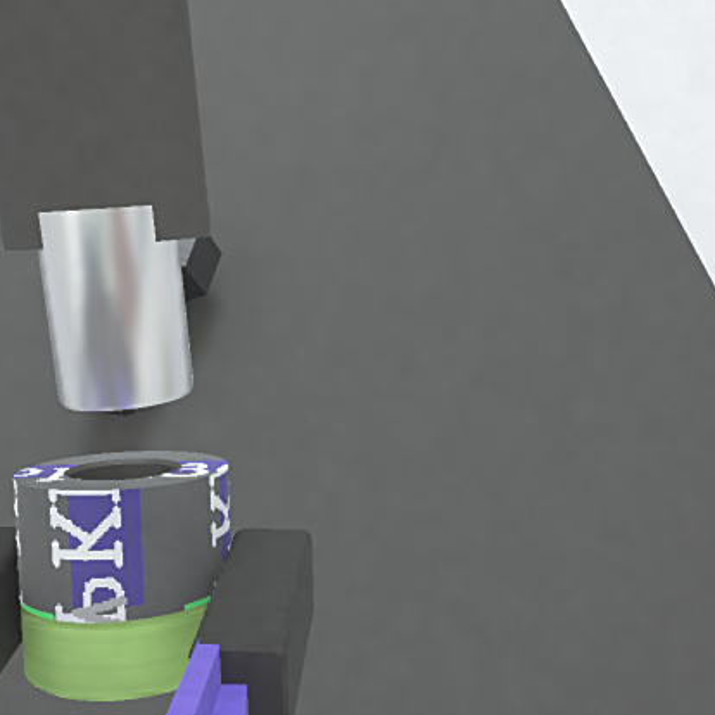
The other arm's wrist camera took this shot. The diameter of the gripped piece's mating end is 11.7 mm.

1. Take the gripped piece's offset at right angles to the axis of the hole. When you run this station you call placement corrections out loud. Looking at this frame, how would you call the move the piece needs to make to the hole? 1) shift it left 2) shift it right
1

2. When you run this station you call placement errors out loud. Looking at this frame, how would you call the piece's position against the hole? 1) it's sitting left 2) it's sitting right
2

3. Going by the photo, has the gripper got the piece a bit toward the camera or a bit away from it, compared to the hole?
A bit toward the camera, 30.1 mm.

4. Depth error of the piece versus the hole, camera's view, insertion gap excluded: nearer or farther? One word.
nearer

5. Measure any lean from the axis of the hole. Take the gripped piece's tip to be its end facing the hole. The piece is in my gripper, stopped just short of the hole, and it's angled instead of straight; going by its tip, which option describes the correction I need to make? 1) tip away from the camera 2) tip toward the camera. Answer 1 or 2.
2

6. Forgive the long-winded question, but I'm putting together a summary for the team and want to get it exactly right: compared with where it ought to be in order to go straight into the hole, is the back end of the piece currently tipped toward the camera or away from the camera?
Toward

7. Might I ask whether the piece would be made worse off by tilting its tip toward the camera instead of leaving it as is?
No

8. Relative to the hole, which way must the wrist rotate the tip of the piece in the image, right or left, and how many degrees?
Left, 4 degrees

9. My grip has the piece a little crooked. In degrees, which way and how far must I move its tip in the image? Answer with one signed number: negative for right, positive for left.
4°

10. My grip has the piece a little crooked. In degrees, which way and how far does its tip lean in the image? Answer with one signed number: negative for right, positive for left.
-4°
